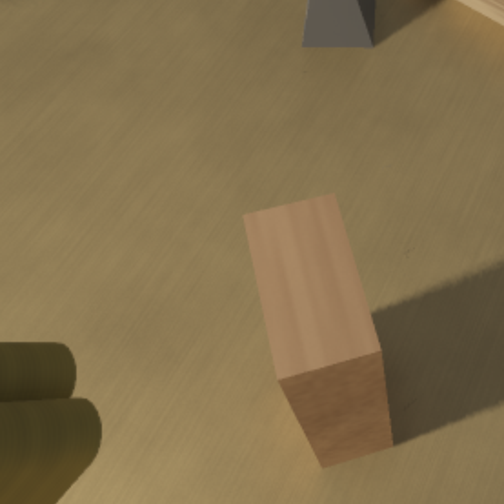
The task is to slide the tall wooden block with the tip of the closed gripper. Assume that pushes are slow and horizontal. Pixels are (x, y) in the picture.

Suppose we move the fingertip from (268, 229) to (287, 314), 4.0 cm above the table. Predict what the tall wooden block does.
It slides, and turns counterclockwise by about 20° (seen from above).

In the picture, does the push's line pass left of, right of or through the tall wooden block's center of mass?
Left of it

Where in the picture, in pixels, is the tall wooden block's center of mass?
(327, 345)

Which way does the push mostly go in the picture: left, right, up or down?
down
